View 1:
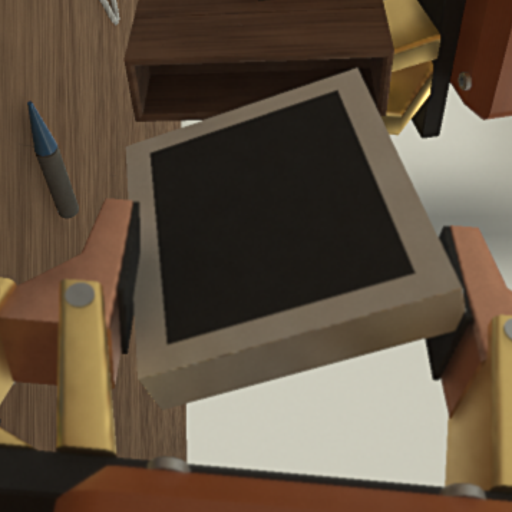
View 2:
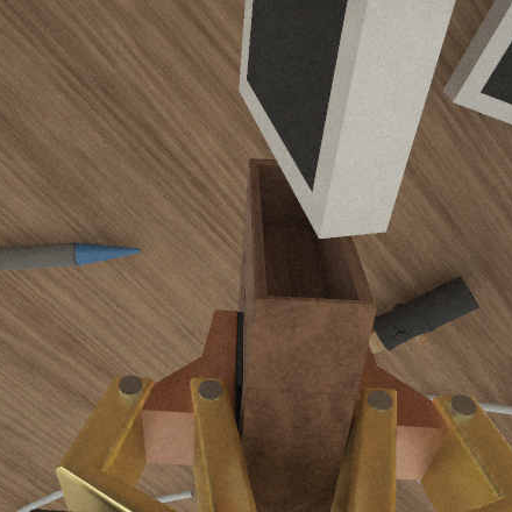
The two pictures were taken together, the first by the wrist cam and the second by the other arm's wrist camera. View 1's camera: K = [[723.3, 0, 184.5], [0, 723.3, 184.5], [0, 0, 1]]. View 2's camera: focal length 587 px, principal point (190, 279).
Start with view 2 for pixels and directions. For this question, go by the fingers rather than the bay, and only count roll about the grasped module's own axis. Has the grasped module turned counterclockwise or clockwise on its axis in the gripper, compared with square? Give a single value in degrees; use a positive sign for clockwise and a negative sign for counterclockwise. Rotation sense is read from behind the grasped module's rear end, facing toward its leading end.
-22
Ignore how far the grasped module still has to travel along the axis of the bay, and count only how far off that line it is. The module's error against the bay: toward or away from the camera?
Away
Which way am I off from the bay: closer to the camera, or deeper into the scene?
Deeper into the scene.
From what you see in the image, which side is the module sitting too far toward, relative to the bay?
The left
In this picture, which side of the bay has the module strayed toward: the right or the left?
It has strayed toward the left.
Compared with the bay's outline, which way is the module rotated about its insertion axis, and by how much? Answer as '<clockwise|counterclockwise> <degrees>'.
counterclockwise 14
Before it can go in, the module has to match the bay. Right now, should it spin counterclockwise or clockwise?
clockwise
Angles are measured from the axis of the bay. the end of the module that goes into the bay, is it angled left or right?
left
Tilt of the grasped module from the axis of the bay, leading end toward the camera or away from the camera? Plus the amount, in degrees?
away, 10 deg
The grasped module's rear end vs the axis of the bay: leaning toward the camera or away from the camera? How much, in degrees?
toward, 10 deg
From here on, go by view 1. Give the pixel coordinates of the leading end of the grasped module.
(245, 126)
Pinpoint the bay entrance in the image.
(257, 89)
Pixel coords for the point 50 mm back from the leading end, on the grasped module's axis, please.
(289, 304)
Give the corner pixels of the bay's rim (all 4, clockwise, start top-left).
(133, 67), (384, 59), (378, 110), (142, 116)
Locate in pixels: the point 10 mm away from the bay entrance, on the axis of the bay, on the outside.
(256, 116)
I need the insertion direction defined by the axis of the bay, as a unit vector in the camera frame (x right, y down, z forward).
[0.08, -0.70, 0.71]
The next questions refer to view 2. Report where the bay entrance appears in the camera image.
(298, 215)
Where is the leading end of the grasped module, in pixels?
(300, 150)
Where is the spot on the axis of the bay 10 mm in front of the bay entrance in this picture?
(304, 167)
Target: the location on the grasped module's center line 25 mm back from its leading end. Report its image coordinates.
(321, 12)
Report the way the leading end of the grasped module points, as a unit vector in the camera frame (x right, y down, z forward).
[-0.01, 0.74, 0.67]
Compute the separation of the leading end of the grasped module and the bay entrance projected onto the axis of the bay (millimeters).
12.4 mm
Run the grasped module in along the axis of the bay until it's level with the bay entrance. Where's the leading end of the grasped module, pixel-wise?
(292, 209)
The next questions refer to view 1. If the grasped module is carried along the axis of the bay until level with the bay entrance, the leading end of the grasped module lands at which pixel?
(246, 92)
